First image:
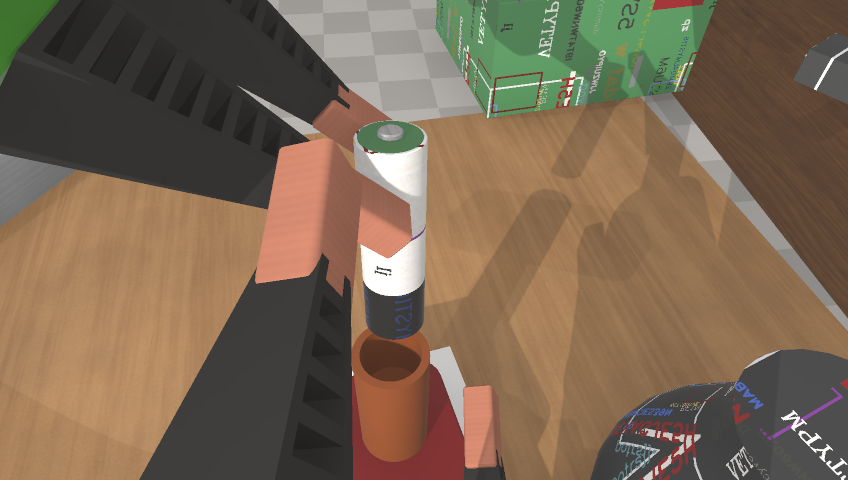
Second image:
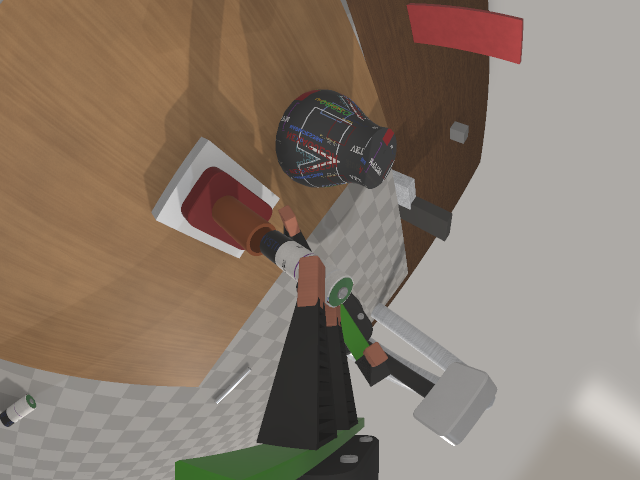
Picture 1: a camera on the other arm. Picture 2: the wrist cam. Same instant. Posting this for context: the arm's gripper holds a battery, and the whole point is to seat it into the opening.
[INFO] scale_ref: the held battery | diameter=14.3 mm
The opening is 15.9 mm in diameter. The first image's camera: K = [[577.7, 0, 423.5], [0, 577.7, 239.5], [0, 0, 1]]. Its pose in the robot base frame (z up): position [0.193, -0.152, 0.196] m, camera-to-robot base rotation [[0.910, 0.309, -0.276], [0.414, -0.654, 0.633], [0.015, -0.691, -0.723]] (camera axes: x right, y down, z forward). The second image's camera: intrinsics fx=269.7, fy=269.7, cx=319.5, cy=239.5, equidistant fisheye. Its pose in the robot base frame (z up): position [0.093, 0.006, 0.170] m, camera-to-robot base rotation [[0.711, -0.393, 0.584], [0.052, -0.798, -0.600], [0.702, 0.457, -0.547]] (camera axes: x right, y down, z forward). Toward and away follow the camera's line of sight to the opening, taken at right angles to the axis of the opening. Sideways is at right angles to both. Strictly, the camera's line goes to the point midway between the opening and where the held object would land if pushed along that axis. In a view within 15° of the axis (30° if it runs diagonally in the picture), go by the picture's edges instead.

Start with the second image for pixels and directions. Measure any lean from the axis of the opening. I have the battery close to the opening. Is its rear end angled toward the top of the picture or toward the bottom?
Top

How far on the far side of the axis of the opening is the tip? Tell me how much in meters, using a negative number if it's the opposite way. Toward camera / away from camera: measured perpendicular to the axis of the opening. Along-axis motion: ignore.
-0.0035

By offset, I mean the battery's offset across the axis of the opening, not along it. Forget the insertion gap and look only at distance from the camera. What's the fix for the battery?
Move it away from the camera.

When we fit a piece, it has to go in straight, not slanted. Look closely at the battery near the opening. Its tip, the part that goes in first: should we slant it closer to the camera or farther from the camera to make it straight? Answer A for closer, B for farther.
A

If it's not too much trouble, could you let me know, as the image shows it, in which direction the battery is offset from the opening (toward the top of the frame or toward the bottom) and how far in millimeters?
Toward the top of the frame, 1.8 mm

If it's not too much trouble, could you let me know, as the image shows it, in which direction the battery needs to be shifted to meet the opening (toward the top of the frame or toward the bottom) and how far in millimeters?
Toward the bottom of the frame, 1.8 mm
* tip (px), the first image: (395, 319)
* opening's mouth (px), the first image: (390, 353)
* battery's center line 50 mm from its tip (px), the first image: (390, 135)
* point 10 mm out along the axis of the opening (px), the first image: (389, 331)
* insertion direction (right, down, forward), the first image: [-0.01, 0.69, 0.72]
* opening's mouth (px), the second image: (262, 240)
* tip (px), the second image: (271, 243)
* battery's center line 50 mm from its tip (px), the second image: (341, 292)
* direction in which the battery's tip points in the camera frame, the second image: [-0.66, -0.37, 0.66]
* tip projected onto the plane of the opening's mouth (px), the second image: (260, 234)
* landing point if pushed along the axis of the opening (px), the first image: (395, 341)
